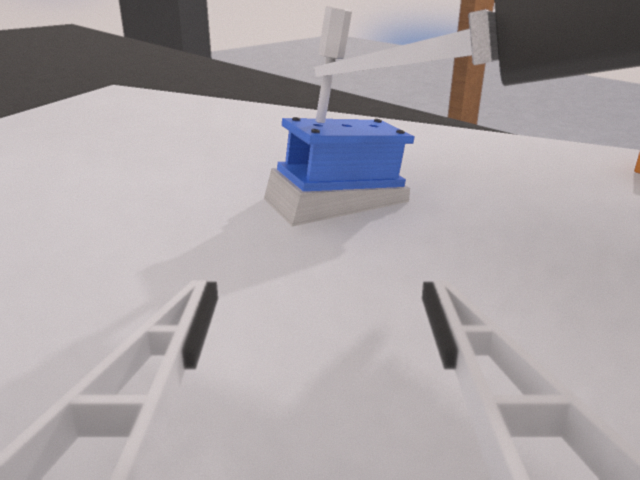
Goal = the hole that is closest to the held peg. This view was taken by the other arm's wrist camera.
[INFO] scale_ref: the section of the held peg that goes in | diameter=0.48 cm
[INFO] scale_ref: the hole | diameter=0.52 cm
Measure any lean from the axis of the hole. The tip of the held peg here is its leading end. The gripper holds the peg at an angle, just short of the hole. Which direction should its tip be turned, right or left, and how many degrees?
Right, 2 degrees

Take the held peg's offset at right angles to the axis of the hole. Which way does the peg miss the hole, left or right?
right

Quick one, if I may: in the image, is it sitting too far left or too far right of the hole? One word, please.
right

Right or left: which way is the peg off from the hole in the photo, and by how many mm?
Right, 0.9 mm
